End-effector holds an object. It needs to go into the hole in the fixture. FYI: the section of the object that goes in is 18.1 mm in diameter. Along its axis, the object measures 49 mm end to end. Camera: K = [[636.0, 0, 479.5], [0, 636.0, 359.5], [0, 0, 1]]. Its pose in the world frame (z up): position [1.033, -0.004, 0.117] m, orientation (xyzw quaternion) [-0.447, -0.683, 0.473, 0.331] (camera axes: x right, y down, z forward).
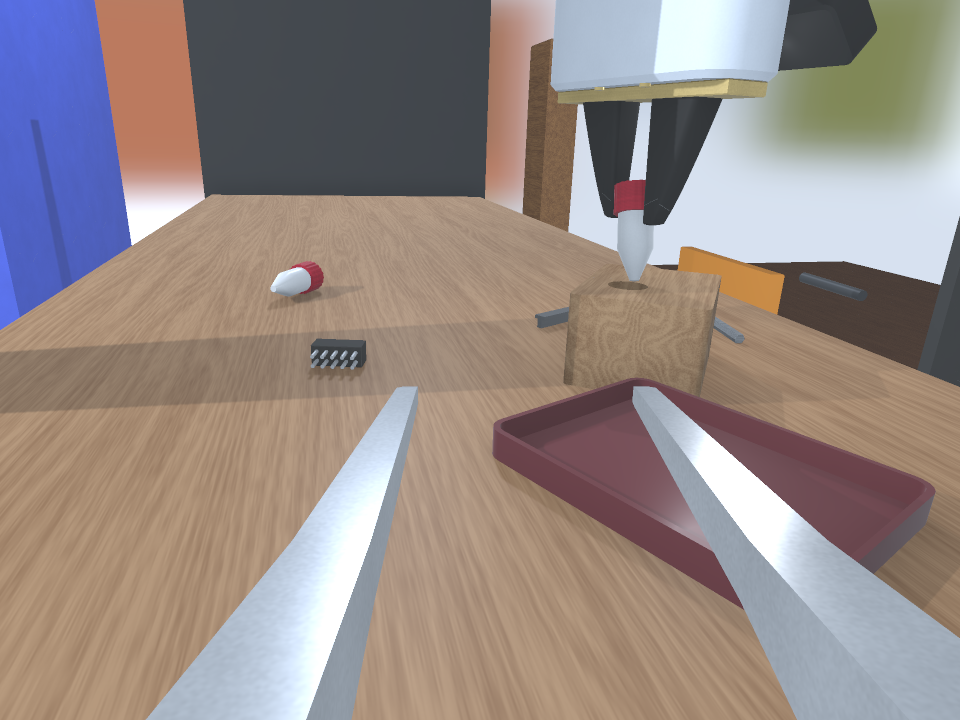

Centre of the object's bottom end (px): (634,280)
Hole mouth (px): (627,285)
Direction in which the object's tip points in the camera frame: [-0.02, 1.00, 0.02]
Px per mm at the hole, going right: 2.0
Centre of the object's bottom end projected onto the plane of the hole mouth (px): (633,284)

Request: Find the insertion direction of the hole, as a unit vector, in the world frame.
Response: [0.00, 0.00, -1.00]

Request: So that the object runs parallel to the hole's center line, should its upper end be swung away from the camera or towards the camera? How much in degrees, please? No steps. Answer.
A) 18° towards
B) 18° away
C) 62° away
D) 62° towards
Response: A

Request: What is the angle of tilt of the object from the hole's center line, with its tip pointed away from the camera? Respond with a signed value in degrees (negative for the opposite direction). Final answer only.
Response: -18

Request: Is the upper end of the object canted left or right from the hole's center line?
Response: Left

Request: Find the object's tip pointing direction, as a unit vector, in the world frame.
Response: [0.29, 0.13, -0.95]

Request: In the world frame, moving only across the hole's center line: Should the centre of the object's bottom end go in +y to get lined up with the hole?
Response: No

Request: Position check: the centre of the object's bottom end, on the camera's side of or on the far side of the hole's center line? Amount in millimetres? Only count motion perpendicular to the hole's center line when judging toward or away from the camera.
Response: Can't tell exactly from this view: probably between 2.0 mm to the far side and 12.0 mm to the far side. A closer look or another angle would help.
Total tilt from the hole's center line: 18°
